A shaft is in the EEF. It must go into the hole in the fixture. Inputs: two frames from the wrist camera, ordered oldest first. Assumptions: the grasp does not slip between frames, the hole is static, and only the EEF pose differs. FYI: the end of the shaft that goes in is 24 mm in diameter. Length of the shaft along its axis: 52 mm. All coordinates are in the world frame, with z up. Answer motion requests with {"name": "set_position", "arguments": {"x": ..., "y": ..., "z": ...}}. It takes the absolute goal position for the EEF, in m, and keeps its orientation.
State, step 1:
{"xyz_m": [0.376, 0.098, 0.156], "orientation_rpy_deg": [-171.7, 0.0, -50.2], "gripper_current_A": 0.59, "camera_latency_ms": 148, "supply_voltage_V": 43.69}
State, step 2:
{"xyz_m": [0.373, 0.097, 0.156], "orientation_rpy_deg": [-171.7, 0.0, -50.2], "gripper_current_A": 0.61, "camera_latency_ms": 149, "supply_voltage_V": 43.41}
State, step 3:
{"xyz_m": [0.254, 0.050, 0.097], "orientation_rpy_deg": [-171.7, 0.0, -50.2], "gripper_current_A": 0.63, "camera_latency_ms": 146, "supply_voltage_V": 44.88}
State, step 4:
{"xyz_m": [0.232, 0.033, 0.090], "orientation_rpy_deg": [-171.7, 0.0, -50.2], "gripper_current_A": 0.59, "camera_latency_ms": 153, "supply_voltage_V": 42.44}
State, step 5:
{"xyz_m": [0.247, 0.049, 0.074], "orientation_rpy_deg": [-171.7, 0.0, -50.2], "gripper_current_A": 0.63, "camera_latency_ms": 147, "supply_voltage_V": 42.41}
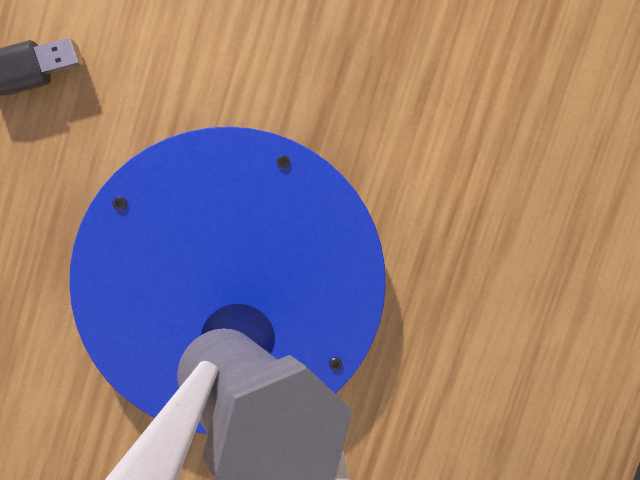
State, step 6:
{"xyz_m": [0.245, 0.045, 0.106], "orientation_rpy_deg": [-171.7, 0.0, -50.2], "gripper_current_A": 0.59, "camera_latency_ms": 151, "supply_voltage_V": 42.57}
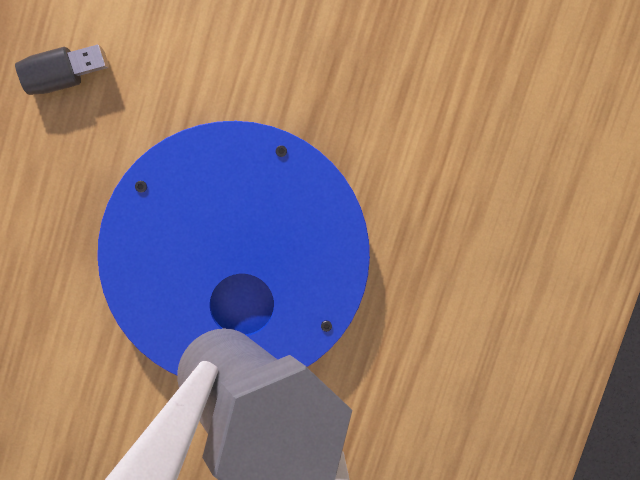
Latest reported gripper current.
0.59 A

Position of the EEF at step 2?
[0.373, 0.097, 0.156]
